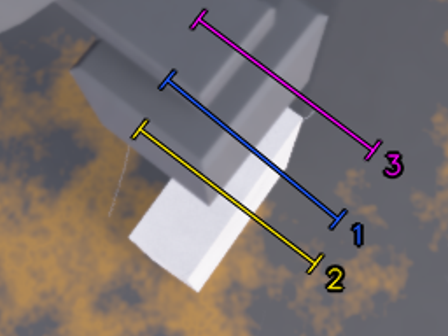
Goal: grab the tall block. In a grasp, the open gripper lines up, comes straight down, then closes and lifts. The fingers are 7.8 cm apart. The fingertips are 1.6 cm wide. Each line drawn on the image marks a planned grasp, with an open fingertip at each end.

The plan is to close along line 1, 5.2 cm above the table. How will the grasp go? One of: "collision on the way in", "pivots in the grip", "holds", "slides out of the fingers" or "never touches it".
holds
